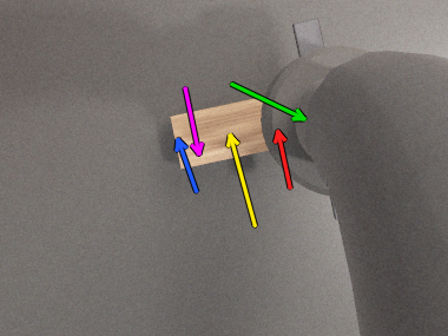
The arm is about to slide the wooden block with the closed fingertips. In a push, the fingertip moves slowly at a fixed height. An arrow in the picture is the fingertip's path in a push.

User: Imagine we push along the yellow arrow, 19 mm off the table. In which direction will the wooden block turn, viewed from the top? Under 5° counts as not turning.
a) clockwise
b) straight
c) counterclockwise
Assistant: b
